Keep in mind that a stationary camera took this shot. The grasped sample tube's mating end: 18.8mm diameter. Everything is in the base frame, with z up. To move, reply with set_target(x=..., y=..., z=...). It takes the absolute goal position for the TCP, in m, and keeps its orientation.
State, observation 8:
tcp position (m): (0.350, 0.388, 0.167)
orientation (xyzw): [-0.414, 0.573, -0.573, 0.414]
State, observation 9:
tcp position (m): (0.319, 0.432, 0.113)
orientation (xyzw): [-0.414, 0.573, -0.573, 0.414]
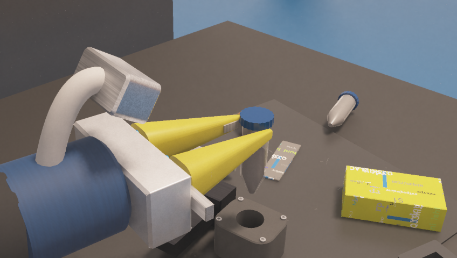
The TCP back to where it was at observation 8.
set_target(x=0.350, y=0.388, z=0.167)

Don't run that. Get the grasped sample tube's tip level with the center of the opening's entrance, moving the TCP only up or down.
set_target(x=0.319, y=0.432, z=0.088)

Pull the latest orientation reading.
[-0.414, 0.573, -0.573, 0.414]
